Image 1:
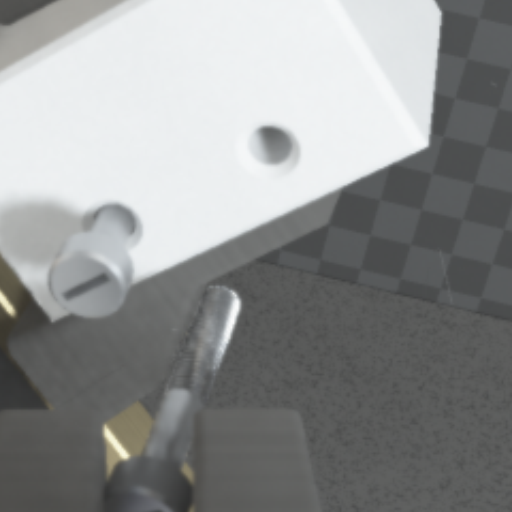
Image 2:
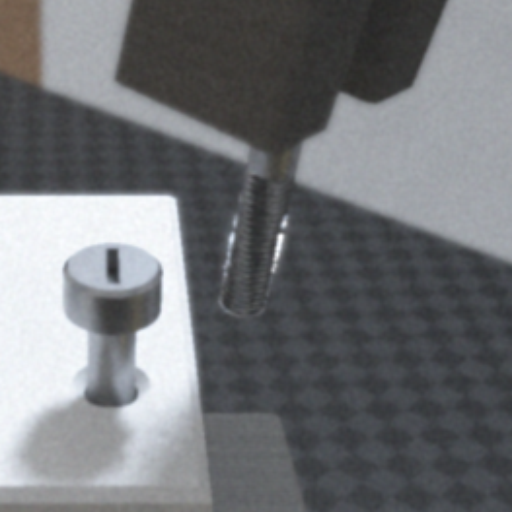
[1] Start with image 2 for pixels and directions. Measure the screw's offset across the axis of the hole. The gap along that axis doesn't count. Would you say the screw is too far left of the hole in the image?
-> No

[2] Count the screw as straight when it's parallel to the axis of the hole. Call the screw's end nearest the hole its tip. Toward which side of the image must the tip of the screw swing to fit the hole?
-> Right

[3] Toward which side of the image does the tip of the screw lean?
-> Left

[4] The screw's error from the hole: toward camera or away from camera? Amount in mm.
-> Toward camera, 11 mm.

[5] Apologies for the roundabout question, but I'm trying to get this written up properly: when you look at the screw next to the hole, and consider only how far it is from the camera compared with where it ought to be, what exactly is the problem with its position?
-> It's too close to the camera

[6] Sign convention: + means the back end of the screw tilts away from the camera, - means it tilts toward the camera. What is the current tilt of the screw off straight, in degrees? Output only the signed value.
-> -9

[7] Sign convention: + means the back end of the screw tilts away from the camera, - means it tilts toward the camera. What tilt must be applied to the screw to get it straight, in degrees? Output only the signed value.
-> +9
